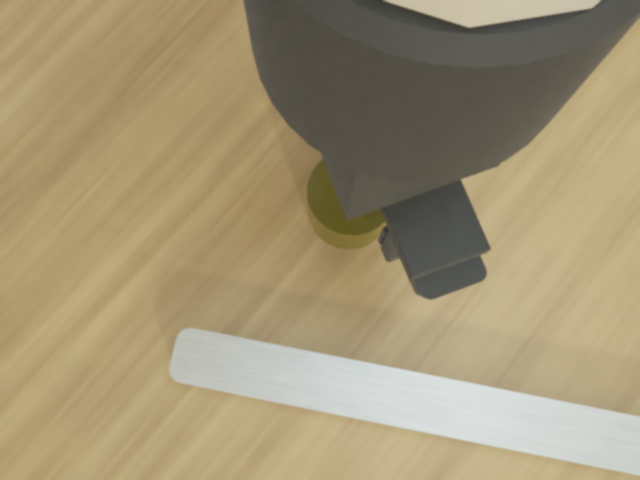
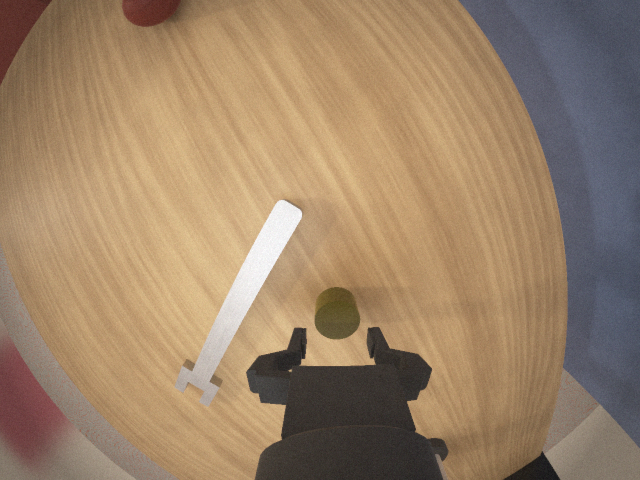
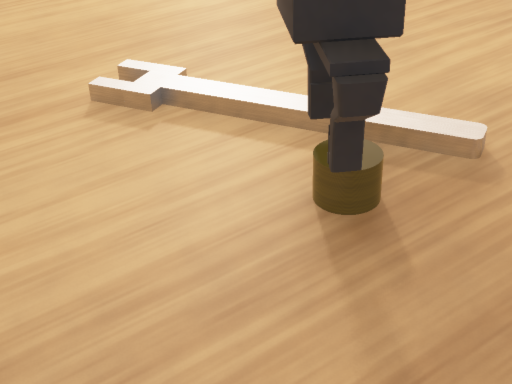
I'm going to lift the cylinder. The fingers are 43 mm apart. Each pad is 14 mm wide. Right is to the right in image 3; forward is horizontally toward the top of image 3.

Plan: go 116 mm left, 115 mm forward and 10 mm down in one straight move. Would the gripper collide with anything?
No
